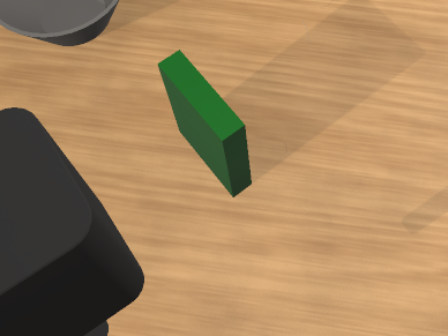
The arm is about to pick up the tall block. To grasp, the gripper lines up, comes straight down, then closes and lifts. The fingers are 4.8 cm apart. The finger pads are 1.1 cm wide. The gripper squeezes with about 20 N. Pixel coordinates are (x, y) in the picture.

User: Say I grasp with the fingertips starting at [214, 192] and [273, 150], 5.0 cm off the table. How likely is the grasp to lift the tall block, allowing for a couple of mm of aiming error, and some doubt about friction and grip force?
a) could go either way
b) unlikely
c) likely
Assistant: a
